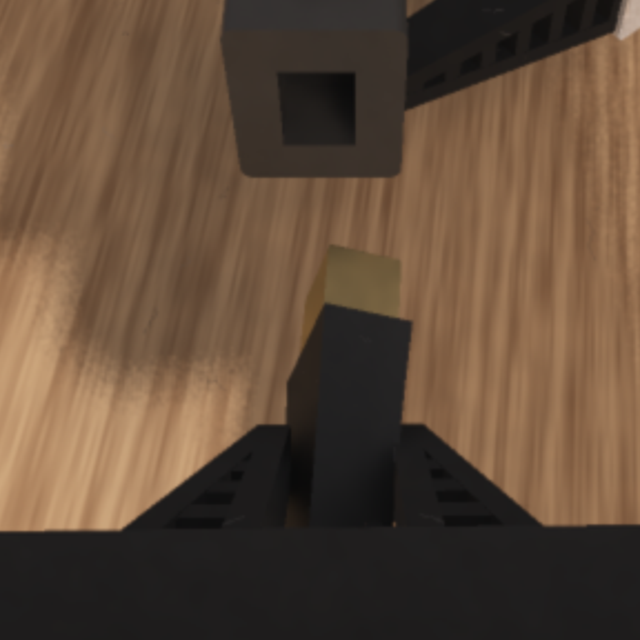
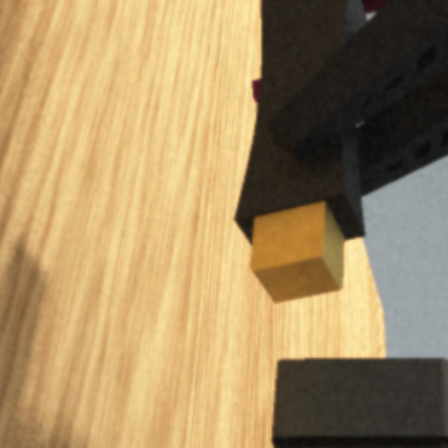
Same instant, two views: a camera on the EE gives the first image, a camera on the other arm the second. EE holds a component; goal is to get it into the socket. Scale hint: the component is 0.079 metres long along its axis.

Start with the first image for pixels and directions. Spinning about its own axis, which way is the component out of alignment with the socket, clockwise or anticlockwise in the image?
It's out clockwise.
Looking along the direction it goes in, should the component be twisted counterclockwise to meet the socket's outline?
Yes.
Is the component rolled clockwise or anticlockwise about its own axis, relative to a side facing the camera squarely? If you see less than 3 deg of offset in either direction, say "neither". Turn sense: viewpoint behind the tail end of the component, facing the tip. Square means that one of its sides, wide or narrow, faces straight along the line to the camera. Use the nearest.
clockwise
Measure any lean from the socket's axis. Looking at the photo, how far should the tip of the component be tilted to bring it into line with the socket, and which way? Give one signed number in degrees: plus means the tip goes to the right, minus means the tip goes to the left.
-3.8°
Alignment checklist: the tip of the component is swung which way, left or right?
right
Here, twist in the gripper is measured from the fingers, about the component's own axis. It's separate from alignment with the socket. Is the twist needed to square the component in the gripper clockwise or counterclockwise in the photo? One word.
counterclockwise
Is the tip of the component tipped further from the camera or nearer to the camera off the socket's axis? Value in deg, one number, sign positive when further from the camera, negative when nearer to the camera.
-0.8
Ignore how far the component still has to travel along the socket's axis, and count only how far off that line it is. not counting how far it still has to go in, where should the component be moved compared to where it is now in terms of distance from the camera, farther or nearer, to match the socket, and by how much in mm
nearer, 12 mm
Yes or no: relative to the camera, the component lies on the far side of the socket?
Yes
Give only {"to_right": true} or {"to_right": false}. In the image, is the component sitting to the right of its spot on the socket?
{"to_right": true}
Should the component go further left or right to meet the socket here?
left
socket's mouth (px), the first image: (317, 110)
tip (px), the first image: (352, 278)
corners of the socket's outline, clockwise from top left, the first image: (276, 71), (355, 71), (355, 145), (283, 145)
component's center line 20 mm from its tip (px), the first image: (342, 401)
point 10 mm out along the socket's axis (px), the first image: (316, 163)
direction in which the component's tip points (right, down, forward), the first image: [0.05, -0.87, 0.49]
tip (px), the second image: (297, 281)
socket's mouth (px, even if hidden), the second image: (366, 392)
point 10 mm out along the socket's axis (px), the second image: (366, 342)
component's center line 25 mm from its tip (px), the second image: (303, 179)
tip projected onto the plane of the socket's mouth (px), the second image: (291, 380)
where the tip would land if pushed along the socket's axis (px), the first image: (351, 170)
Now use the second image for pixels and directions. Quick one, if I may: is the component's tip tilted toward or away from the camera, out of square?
Toward
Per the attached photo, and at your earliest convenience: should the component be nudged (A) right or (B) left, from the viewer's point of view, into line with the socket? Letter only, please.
A
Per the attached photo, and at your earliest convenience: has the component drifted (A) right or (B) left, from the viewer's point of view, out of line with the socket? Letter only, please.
B
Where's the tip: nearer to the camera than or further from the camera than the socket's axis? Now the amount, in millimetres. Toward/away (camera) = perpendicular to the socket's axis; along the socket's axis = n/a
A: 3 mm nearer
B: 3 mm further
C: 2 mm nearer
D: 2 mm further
A
